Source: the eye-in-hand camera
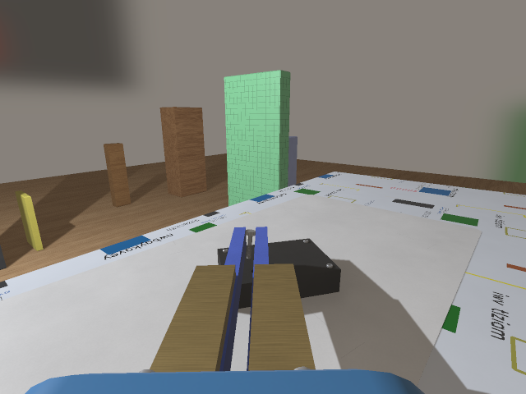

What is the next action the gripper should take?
Swing the grasped fastener's rear end 5° left and 9° toward the camera, pivoting on its leading end. Shift the grasped fastener 3.7 mm right and 5.9 mm toward the camera. Then slide it straight in.

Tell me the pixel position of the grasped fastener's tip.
(248, 258)

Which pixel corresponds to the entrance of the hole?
(254, 271)

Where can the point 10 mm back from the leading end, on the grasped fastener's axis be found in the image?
(249, 243)

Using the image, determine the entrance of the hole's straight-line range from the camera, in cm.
19.1 cm

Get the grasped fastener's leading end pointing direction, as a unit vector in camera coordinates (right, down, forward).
[-0.08, 0.99, 0.11]

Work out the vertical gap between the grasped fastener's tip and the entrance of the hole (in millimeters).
6.4

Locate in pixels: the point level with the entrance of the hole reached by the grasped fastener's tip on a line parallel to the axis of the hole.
(248, 266)

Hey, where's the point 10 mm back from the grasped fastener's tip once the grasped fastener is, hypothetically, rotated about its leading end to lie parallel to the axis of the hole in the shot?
(248, 244)
